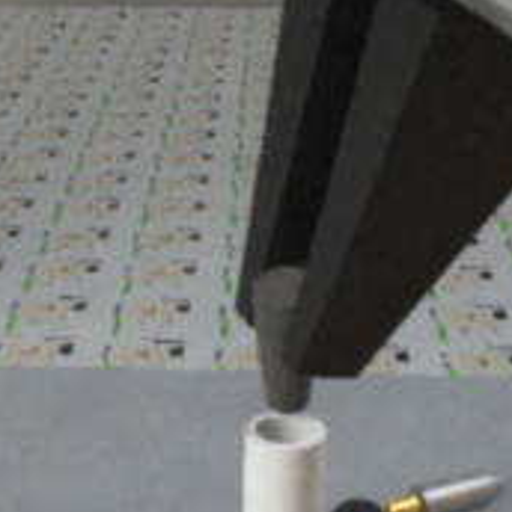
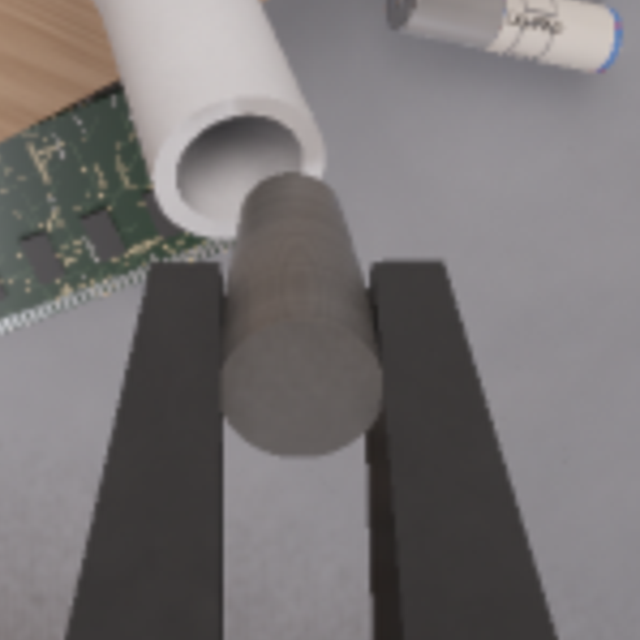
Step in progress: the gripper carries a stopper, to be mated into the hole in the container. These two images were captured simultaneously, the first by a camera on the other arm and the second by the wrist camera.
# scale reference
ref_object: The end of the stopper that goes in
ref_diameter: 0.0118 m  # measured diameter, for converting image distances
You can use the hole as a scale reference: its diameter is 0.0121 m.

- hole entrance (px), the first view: [285, 429]
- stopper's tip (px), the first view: [288, 398]
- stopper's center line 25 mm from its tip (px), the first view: [286, 302]
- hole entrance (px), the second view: [239, 169]
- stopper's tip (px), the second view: [290, 218]
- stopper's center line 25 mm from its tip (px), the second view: [299, 364]
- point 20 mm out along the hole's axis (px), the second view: [293, 308]
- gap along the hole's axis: 5 mm
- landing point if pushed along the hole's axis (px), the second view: [278, 187]
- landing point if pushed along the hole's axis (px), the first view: [287, 419]
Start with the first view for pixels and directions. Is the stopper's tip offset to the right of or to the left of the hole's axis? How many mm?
0 mm
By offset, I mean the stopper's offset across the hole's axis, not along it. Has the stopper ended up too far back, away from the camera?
Yes
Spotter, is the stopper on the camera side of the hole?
No
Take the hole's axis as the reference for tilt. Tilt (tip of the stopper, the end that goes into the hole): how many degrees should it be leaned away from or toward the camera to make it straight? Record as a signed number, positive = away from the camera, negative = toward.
-16°
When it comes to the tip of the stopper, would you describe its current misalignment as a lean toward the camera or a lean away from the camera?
Away
